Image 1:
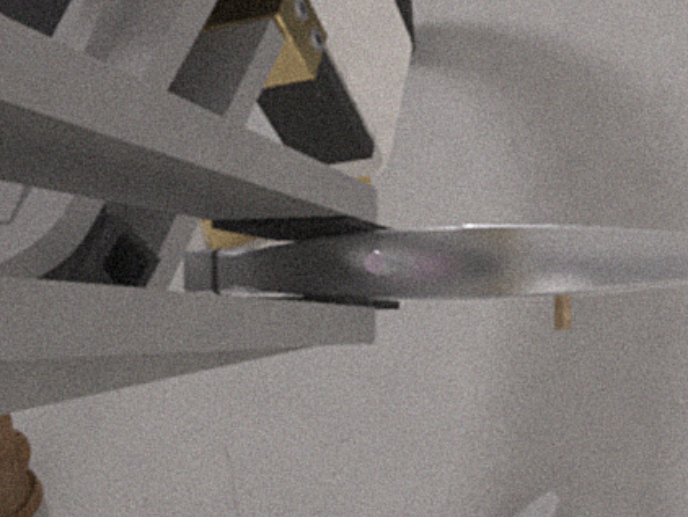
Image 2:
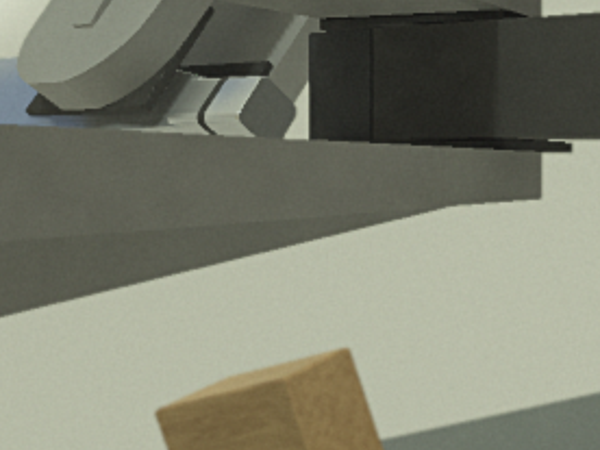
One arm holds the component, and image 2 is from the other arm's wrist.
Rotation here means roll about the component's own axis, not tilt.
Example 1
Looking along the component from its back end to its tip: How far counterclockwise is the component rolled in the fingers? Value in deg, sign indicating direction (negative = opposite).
+2
